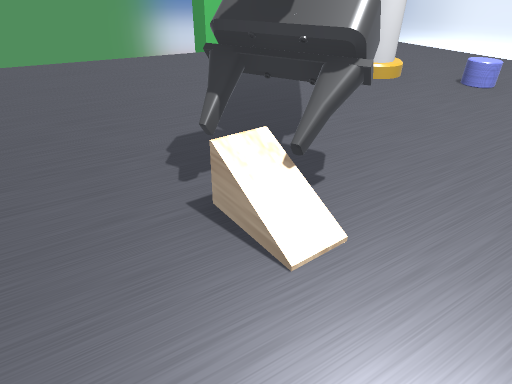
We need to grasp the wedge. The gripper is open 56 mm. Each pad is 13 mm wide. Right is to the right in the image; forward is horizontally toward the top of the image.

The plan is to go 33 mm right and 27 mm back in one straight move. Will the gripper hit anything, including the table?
Yes.
